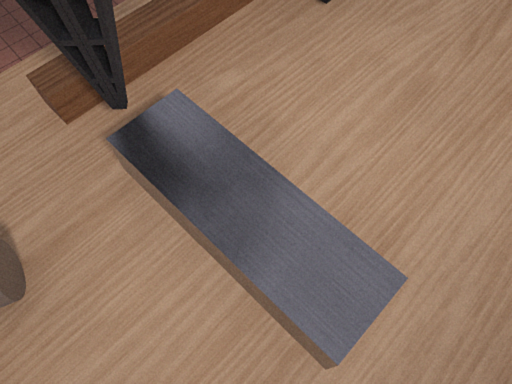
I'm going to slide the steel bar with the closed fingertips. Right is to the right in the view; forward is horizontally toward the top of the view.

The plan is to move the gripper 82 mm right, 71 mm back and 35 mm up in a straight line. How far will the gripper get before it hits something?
About 16 mm
